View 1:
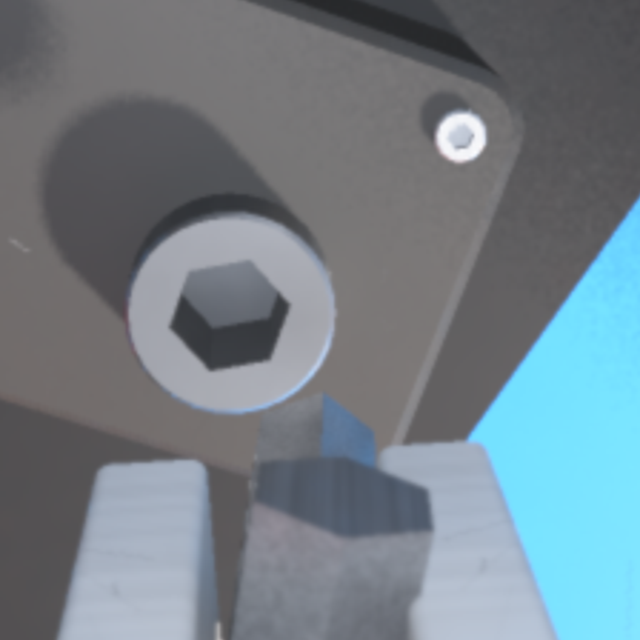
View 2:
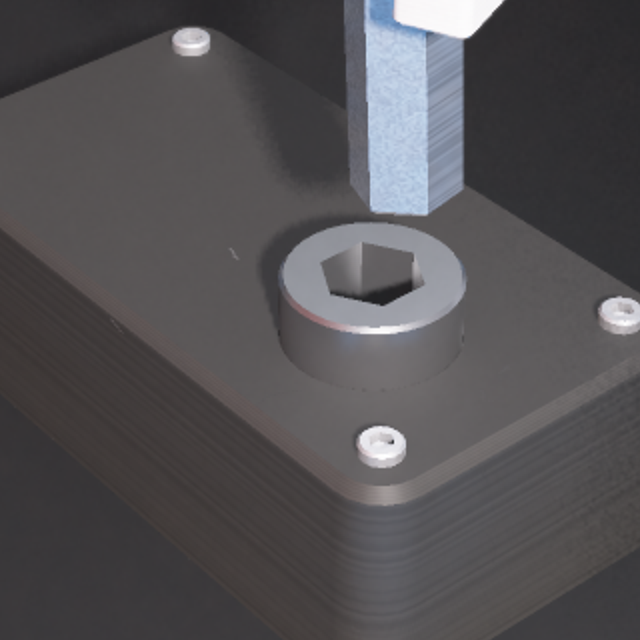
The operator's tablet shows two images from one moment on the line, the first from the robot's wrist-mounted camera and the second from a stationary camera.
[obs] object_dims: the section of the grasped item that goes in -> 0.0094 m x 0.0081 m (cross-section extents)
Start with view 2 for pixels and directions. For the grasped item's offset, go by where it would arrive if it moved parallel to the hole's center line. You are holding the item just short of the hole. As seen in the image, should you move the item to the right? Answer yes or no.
No
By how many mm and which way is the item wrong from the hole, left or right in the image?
2.7 mm right
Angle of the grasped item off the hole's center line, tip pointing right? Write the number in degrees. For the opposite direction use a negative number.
+3
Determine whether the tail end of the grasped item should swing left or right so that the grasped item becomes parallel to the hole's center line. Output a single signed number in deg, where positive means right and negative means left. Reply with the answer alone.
+3
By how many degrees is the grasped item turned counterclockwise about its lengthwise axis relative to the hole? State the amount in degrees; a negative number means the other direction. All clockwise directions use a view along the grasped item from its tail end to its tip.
+10
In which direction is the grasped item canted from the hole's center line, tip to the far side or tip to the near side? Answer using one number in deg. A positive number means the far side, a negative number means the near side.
-2
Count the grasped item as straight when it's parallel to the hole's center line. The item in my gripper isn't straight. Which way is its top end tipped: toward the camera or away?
Away from the camera.
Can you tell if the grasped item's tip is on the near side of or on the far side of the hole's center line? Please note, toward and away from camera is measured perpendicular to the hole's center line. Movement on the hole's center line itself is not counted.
near side
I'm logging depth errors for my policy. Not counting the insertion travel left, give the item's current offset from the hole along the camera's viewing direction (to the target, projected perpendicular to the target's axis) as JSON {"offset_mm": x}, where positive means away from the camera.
{"offset_mm": -7.8}
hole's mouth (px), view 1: (229, 316)
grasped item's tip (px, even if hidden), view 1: (312, 449)
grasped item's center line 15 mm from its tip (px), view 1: (308, 540)
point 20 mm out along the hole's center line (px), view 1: (226, 407)
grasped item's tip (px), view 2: (406, 192)
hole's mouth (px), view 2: (372, 273)
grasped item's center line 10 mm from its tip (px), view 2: (404, 85)
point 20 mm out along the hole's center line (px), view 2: (377, 79)
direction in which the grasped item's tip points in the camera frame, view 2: [0.06, 0.81, 0.59]
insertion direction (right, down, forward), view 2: [0.02, 0.78, 0.62]
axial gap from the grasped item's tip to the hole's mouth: 14.0 mm
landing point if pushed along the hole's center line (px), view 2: (401, 327)
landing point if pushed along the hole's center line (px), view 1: (306, 382)
